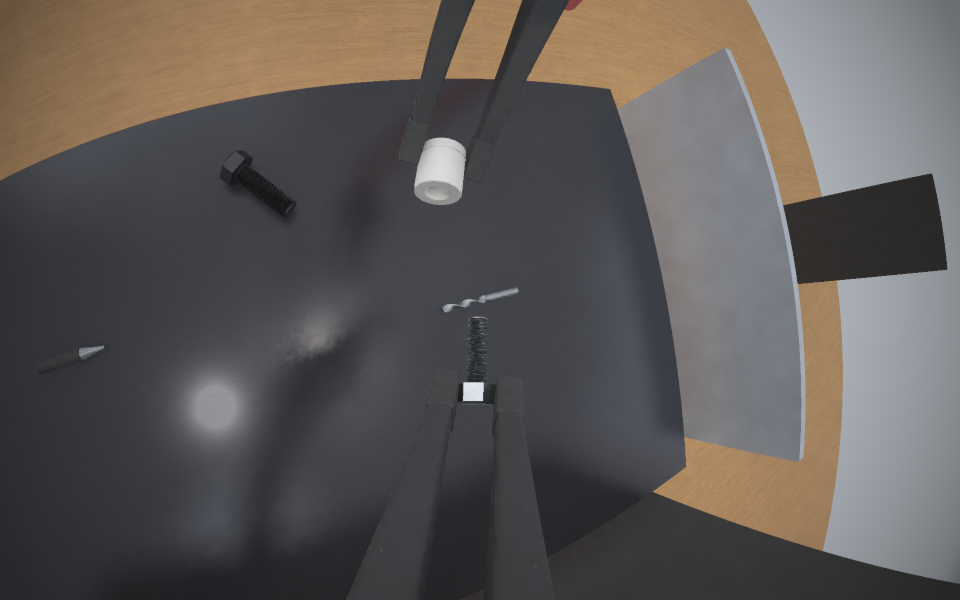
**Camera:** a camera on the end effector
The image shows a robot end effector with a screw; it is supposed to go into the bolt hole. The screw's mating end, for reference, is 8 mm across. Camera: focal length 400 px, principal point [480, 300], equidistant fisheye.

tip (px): [477, 318]
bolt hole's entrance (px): [437, 193]
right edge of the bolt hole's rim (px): [447, 194]
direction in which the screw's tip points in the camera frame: [0.02, -0.95, 0.31]
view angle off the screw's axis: 75°
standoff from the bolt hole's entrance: 58.1 mm
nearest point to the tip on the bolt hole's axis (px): [422, 318]
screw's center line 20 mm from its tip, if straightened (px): [474, 370]
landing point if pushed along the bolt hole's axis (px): [487, 188]
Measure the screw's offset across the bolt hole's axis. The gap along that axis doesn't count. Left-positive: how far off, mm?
-21.7 mm
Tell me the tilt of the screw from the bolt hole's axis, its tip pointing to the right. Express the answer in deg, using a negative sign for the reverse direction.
-3
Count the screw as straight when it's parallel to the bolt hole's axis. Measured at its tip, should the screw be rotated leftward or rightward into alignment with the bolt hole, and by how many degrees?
Rightward, 3°
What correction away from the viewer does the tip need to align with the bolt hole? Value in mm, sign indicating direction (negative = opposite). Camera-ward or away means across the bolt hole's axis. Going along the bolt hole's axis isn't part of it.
8.4
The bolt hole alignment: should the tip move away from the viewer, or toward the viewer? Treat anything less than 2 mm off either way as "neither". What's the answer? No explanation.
away
